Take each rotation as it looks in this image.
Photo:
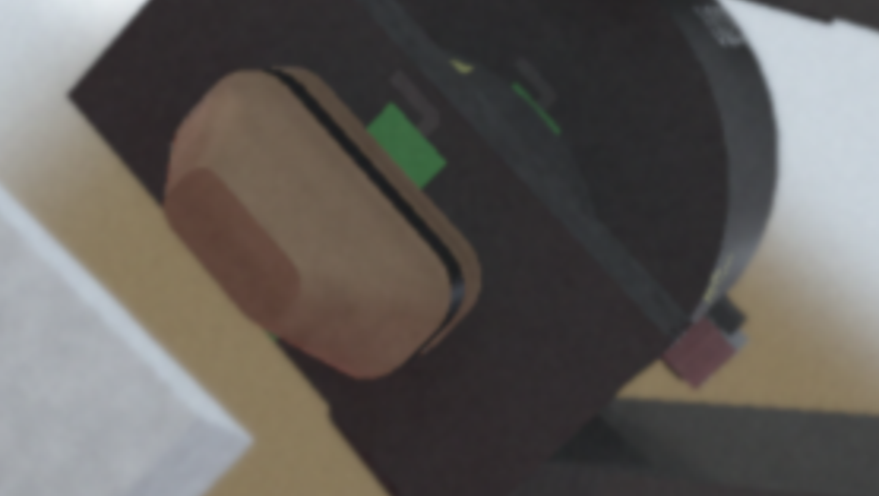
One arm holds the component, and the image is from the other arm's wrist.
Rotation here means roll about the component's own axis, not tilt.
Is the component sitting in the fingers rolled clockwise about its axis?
yes
